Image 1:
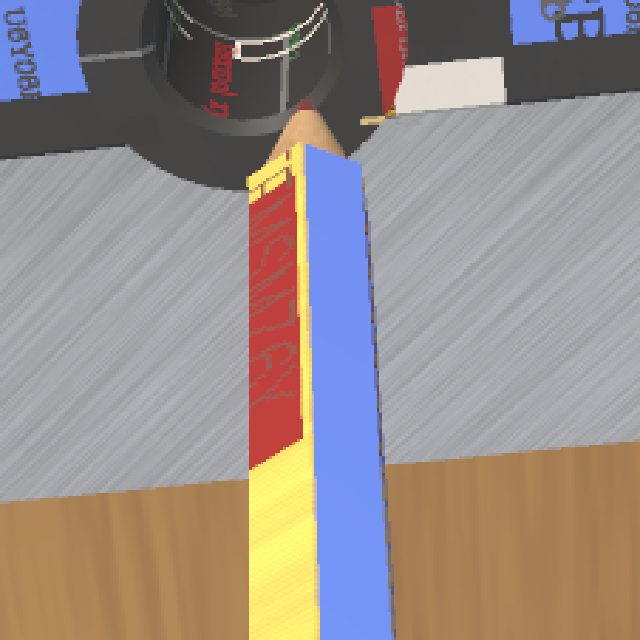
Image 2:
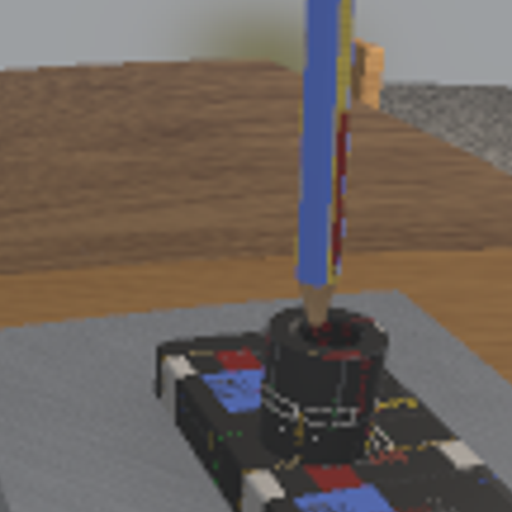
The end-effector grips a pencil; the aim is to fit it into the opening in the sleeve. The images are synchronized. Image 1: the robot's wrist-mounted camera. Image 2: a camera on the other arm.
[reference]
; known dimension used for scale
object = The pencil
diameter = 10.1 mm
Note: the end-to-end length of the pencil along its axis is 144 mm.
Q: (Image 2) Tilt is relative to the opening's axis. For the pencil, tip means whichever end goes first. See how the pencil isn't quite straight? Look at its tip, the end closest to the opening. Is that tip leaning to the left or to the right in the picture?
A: Right
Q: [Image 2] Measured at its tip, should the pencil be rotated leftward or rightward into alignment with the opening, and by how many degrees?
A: Leftward, 3°
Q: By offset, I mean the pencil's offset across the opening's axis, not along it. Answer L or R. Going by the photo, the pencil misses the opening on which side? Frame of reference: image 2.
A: L
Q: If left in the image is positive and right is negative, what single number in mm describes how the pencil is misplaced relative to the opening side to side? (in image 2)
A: +2.6 mm
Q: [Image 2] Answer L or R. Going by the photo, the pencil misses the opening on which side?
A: L
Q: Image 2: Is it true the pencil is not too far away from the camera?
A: Yes
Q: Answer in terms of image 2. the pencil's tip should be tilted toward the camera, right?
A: yes
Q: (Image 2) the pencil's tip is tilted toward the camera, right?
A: no
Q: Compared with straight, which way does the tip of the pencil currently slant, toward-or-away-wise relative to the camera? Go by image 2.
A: Away from the camera
